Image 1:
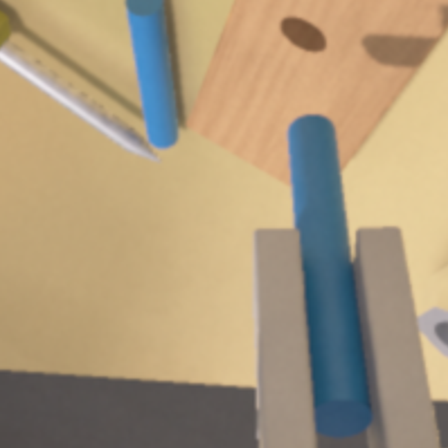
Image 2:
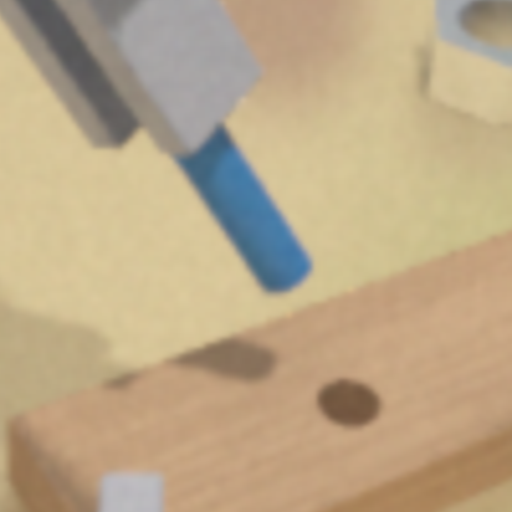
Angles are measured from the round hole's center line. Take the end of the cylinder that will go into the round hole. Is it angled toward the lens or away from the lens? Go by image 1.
Away from the lens

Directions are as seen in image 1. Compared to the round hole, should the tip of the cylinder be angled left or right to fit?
Right.

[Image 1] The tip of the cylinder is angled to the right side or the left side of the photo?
It is angled to the left side.

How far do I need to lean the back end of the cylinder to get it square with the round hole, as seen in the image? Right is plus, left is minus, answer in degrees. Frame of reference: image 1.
-21°

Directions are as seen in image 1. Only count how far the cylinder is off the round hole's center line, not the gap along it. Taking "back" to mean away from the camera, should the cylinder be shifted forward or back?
back

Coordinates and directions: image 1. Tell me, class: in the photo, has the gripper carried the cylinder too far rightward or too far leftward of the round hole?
It has carried it too far rightward.
